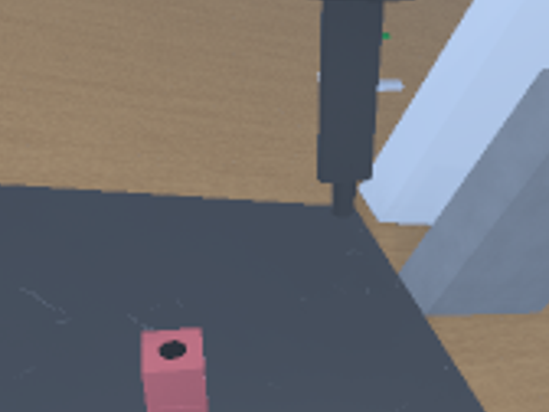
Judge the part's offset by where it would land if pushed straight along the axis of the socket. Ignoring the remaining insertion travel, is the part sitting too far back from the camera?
Yes.

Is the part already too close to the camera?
No

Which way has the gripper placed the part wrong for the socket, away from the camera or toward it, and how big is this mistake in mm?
Away from the camera, 18.3 mm.

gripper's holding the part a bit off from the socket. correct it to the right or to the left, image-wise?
to the left

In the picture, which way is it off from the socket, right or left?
right

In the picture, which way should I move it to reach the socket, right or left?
left
